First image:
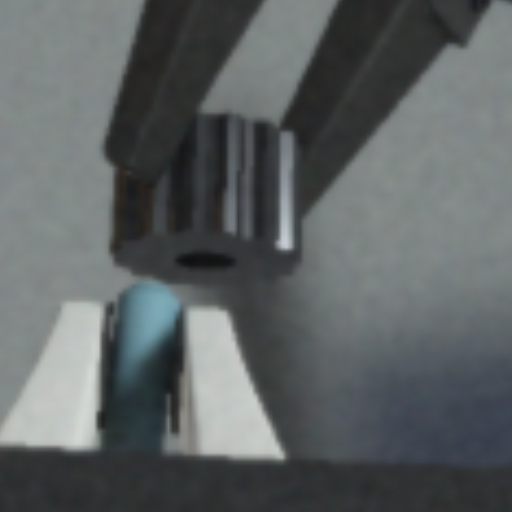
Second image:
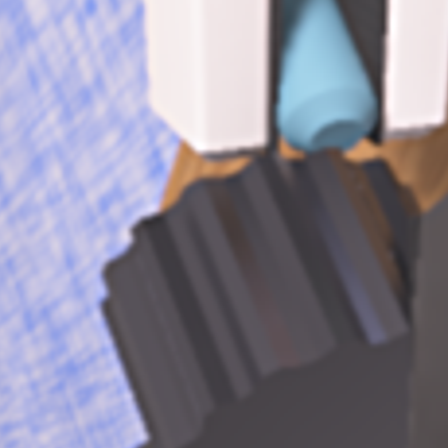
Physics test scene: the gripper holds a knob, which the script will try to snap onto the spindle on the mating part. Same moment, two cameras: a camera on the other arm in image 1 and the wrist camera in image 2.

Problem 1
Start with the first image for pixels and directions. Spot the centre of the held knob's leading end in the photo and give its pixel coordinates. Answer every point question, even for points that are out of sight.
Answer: [205, 261]
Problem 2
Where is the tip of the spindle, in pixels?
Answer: [149, 287]
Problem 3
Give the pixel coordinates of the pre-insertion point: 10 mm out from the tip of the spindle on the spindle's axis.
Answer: [157, 220]
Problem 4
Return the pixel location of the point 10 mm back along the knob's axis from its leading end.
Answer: [207, 196]
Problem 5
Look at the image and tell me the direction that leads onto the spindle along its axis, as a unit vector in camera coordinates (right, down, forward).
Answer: [-0.11, 0.95, -0.28]
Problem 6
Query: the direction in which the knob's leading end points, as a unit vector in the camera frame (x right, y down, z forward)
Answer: [-0.05, 0.96, -0.27]
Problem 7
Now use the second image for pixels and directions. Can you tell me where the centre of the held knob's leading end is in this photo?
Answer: [259, 256]
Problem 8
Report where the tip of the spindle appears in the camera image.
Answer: [336, 138]
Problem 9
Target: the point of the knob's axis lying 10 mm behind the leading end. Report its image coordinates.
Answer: [300, 352]
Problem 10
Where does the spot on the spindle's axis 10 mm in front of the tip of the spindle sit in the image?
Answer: [373, 232]
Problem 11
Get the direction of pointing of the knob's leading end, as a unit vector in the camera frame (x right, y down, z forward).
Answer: [-0.37, -0.85, 0.38]
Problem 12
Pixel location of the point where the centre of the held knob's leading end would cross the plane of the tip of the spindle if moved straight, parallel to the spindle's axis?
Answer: [237, 193]
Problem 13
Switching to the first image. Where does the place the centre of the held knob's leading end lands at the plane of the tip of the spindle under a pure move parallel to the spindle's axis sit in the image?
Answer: [201, 305]
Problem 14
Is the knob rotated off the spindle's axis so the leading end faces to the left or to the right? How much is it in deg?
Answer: right, 3°
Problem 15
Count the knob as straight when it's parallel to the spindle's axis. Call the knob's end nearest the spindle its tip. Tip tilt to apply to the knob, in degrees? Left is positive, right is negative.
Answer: +3°
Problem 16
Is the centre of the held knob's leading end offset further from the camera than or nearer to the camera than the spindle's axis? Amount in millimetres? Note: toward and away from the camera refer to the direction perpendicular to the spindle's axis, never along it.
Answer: further, 7 mm
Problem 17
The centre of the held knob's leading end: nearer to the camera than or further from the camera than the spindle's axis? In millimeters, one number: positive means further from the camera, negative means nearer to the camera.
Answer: 7
